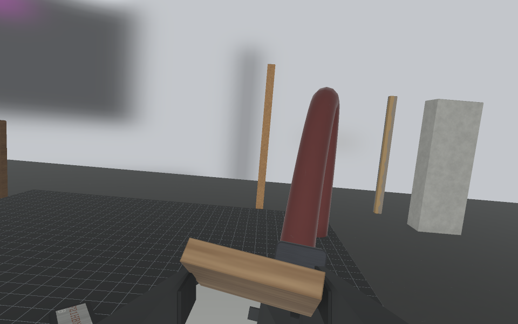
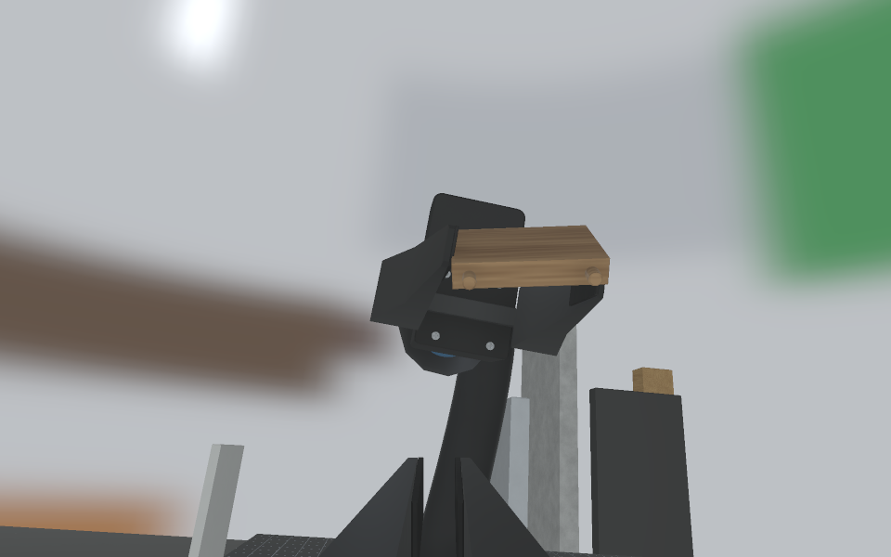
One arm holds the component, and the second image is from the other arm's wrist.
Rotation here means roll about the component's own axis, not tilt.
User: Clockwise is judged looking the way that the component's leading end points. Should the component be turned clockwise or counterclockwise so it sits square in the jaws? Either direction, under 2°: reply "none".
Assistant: Counterclockwise

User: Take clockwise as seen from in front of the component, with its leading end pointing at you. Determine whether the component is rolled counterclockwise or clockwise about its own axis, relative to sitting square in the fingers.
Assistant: Counterclockwise

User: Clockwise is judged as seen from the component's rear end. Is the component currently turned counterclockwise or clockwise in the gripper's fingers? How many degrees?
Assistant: 15° clockwise

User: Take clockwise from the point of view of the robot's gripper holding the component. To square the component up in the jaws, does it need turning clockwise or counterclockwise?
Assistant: Counterclockwise
